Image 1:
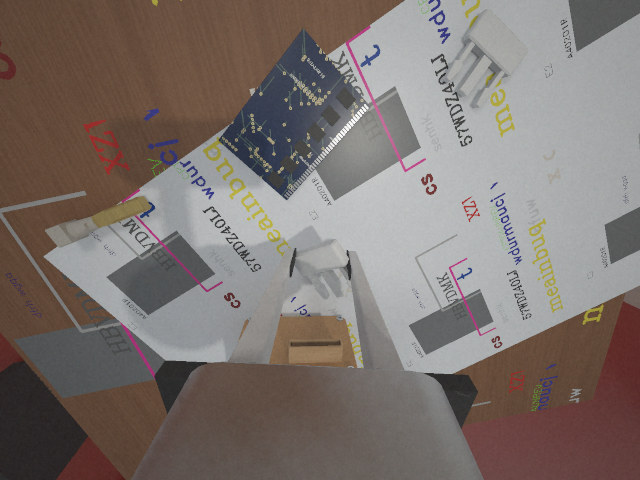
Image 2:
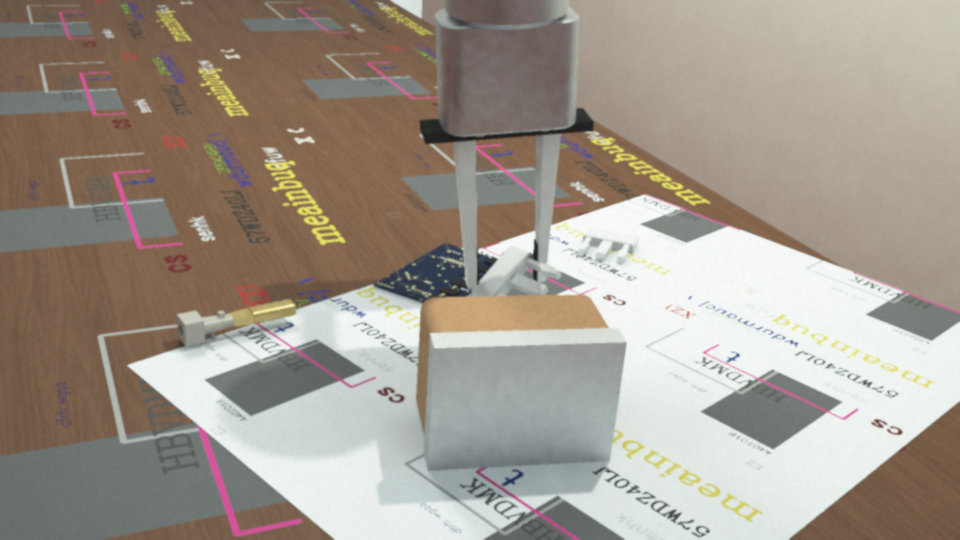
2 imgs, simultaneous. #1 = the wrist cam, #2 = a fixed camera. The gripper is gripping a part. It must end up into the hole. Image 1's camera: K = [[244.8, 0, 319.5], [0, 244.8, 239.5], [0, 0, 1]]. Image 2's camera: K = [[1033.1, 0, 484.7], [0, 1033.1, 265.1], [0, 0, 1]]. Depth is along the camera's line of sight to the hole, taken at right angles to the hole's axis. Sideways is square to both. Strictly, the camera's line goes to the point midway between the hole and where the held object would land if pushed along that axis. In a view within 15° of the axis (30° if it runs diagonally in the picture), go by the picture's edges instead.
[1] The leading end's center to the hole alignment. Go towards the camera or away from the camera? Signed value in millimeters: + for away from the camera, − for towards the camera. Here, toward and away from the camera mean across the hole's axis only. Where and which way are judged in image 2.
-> -13.9

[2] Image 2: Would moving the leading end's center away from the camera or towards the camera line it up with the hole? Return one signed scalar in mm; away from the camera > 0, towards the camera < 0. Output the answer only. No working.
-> -13.9

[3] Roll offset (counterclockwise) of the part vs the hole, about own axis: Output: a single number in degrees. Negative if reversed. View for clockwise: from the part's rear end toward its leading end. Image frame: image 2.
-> -34

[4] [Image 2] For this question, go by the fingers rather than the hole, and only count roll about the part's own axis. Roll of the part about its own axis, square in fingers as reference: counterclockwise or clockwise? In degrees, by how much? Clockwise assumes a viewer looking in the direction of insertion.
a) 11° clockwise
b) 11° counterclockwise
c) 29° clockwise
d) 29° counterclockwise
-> c

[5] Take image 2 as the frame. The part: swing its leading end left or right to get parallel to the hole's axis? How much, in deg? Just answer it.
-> Left, 31°

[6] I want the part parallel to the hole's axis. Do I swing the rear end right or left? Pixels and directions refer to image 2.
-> Right

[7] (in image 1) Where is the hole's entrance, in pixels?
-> (315, 342)

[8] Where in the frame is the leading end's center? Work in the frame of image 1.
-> (342, 294)

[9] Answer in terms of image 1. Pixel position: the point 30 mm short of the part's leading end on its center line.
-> (319, 260)

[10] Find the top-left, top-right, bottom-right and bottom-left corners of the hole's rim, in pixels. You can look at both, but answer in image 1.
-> (290, 340), (340, 339), (341, 345), (290, 346)

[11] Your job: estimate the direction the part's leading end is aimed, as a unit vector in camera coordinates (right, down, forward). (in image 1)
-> [0.52, 0.80, 0.29]

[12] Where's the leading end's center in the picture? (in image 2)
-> (543, 292)

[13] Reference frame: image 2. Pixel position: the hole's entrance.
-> (528, 311)

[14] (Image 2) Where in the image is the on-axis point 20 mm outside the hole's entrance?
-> (520, 294)

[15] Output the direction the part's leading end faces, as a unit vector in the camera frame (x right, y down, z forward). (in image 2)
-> [0.70, 0.30, -0.65]

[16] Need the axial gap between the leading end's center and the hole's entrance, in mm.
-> 34.7 mm

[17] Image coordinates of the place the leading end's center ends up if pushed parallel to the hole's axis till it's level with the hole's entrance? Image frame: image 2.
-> (559, 322)

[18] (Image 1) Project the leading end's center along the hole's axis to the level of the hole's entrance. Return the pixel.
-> (338, 335)
